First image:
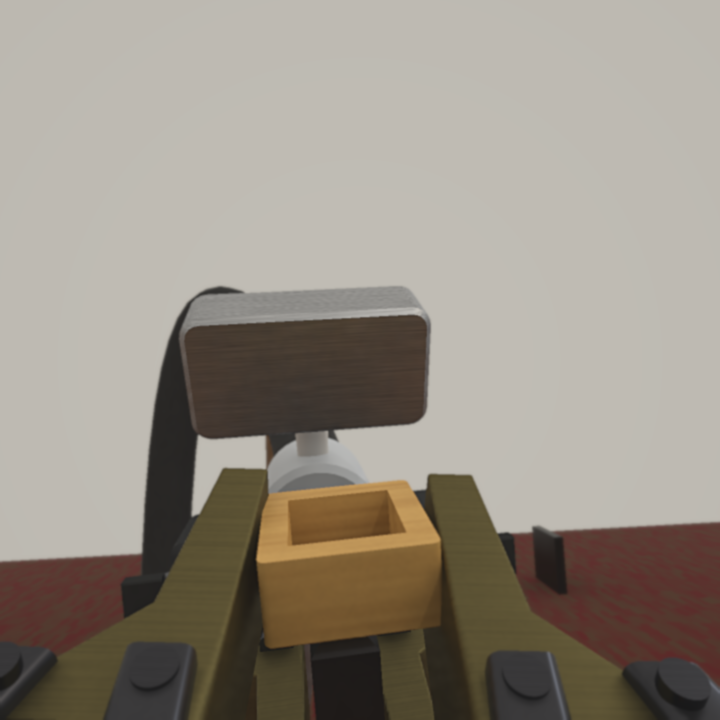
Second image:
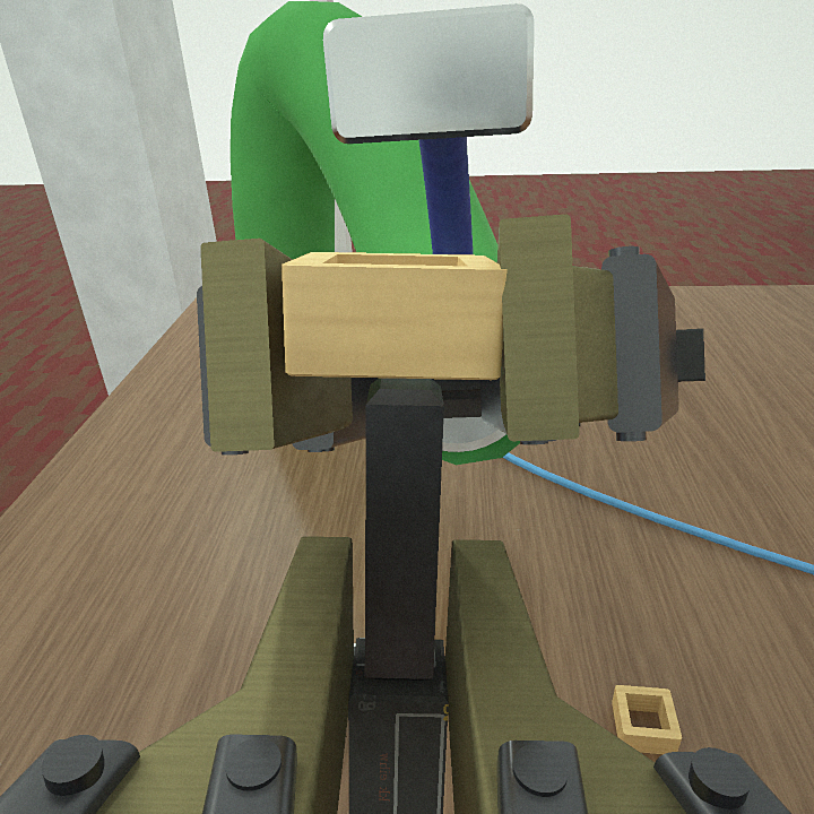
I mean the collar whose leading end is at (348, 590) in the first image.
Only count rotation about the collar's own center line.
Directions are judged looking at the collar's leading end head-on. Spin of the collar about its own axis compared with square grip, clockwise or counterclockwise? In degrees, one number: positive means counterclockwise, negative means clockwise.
-6

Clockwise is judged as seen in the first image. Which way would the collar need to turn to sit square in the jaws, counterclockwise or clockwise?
clockwise

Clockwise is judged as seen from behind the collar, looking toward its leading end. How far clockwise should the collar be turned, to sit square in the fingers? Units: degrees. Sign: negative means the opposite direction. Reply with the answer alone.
6

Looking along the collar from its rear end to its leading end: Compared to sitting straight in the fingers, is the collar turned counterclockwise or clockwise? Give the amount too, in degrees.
6 degrees counterclockwise
